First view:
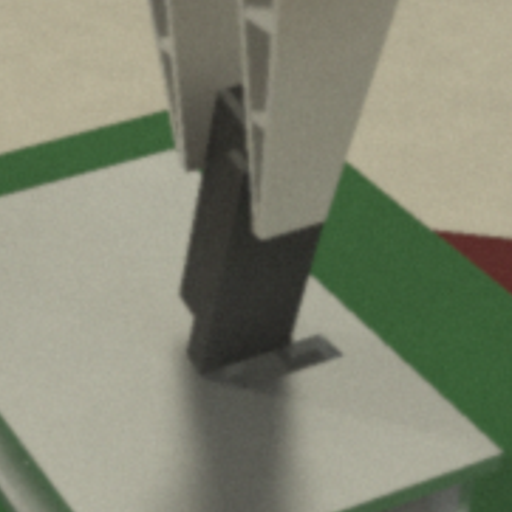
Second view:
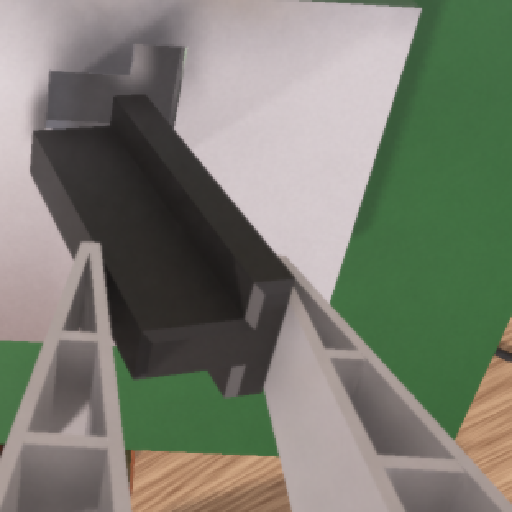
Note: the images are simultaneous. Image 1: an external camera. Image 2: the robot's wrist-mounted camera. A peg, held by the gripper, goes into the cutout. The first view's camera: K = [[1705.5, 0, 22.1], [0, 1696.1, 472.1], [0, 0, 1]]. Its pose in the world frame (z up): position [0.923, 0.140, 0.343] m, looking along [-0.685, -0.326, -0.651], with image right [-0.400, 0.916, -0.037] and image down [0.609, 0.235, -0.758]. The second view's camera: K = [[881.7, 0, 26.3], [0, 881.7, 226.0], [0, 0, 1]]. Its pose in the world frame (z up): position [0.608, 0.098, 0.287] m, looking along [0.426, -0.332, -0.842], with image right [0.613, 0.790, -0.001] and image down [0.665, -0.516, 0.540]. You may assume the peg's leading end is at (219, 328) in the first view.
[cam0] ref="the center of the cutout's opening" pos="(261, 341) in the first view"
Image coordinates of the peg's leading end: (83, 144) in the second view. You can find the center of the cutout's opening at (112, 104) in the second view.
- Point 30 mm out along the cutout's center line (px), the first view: (270, 206)
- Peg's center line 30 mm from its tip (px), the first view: (244, 217)
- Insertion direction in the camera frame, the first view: [0.04, 0.76, 0.65]
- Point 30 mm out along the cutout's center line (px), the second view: (128, 194)
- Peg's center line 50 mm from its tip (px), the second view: (200, 333)
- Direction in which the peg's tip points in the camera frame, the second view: [-0.25, -0.55, 0.80]
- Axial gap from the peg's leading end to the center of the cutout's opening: 0.0025 m
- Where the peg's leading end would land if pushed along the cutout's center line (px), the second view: (82, 138)
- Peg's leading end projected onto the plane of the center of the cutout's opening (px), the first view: (219, 338)

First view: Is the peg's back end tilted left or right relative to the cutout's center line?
Right

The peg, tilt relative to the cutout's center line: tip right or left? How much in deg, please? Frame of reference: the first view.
Left, 7 degrees

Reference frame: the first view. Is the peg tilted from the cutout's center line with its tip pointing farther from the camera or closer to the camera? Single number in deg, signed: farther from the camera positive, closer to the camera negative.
+13

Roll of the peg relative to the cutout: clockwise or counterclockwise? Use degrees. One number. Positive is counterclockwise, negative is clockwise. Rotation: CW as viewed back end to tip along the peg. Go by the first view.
0

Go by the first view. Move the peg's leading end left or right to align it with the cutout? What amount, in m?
Right, 0.0080 m

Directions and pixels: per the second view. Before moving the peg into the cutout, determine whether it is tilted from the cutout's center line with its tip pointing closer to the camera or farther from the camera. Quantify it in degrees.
Closer, 5 degrees

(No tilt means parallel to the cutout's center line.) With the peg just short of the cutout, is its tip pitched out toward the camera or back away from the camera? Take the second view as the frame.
Out toward the camera
